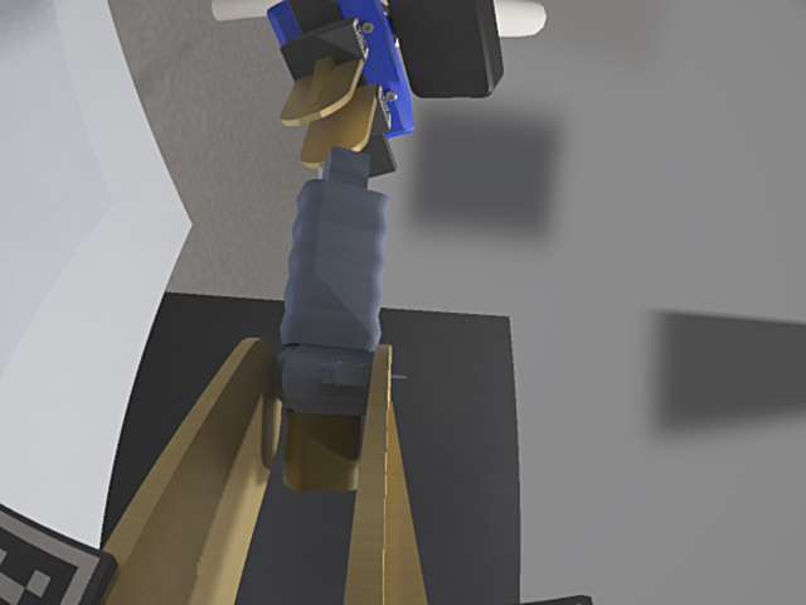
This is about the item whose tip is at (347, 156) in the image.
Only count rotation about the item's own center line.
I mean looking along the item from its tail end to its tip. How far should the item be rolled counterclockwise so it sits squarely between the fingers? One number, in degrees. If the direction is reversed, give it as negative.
26
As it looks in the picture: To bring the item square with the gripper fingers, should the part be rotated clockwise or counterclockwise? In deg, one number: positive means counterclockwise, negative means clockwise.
26
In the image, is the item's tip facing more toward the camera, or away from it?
away
